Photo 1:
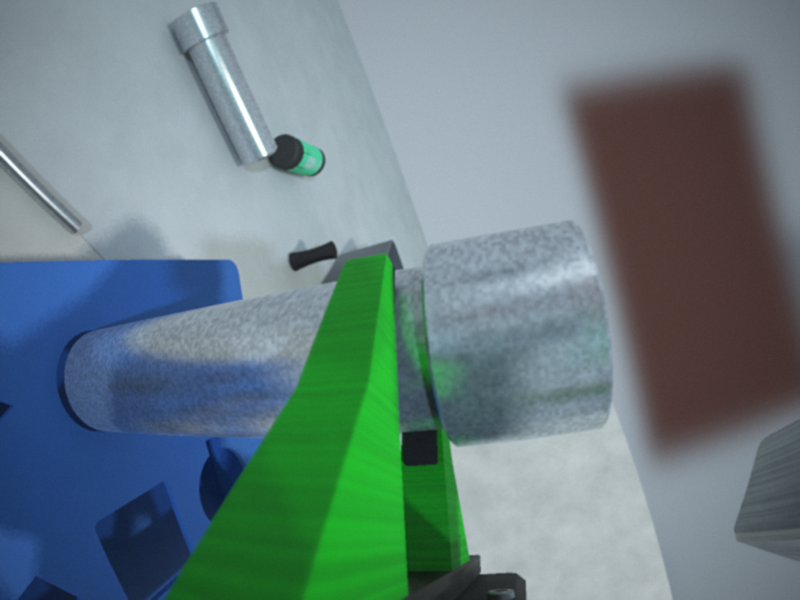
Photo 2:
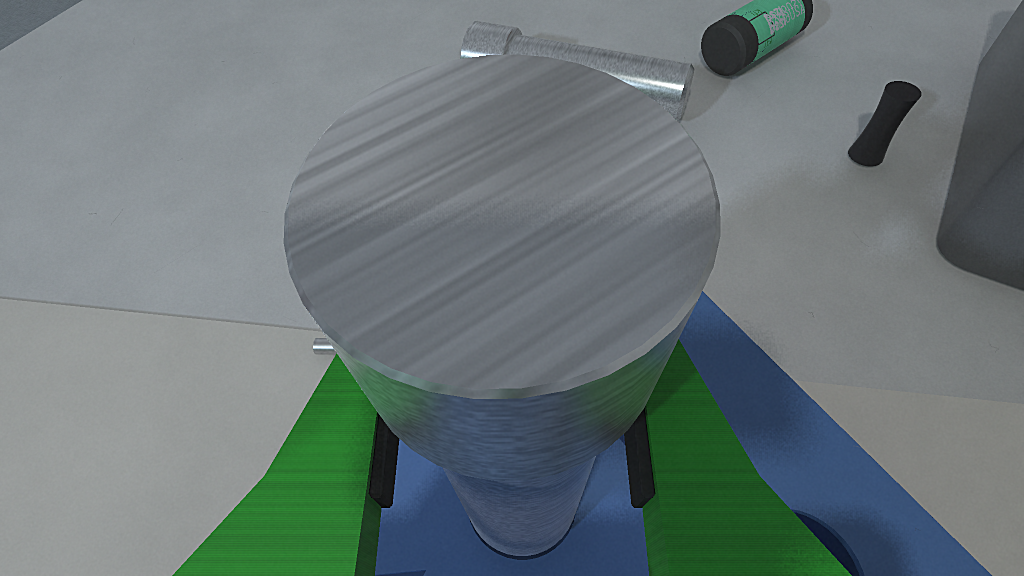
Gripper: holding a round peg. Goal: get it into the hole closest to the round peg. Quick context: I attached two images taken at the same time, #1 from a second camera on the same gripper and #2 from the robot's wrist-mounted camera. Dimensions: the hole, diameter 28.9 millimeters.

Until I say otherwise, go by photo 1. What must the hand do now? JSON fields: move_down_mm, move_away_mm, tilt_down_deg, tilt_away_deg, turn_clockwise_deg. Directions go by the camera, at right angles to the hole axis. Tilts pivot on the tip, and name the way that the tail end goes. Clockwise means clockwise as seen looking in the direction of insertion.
{"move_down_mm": 0.0, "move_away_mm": 0.1, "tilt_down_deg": 1, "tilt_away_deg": 2, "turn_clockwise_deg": 0}
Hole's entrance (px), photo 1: (97, 380)
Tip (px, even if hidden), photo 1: (101, 380)
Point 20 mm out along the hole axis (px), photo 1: (139, 378)
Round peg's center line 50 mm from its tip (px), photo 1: (231, 370)
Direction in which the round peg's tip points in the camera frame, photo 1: [-0.95, 0.15, 0.26]
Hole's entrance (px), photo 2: (521, 499)
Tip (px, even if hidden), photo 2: (521, 497)
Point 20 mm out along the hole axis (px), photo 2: (523, 481)
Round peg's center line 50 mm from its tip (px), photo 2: (517, 441)
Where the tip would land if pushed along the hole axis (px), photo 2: (521, 499)
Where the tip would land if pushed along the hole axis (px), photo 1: (97, 380)
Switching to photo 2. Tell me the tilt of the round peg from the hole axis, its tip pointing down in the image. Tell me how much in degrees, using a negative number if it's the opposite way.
0
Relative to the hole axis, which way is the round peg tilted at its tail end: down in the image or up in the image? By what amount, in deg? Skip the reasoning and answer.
0 deg
